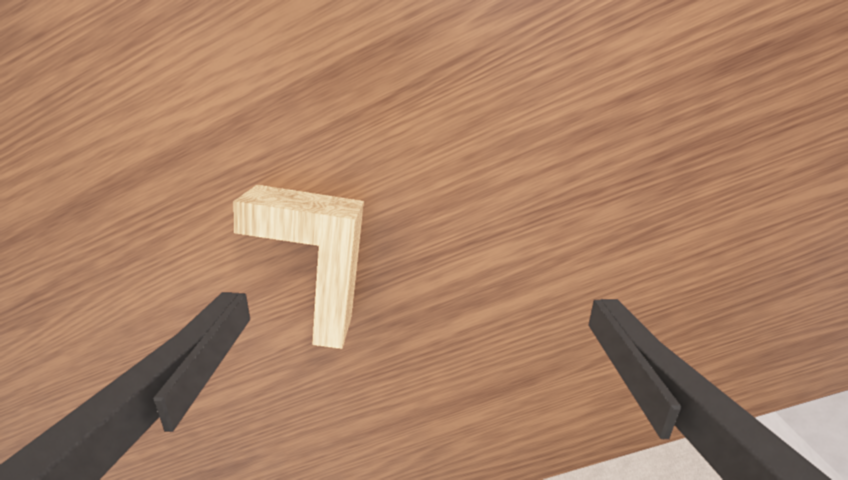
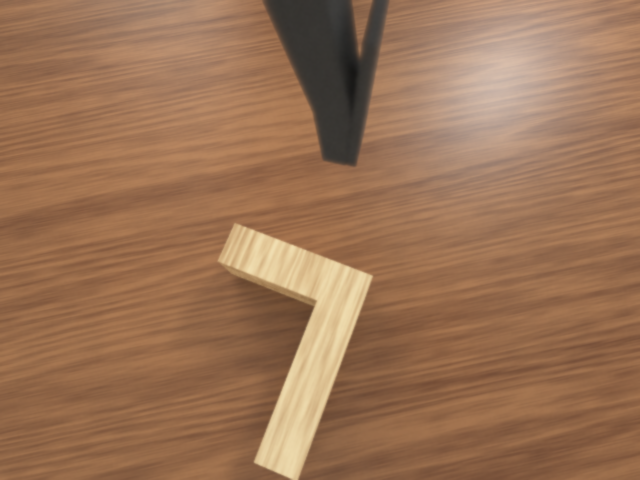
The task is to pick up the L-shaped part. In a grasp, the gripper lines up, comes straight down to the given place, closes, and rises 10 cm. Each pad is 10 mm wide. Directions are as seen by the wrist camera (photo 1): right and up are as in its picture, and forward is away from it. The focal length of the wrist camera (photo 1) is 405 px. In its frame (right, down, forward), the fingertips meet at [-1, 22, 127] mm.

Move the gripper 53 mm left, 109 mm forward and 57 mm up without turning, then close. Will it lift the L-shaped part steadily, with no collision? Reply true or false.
false

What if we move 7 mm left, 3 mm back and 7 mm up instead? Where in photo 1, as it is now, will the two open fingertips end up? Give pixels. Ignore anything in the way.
[222, 284] and [570, 291]

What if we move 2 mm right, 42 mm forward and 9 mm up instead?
[298, 266] and [555, 271]
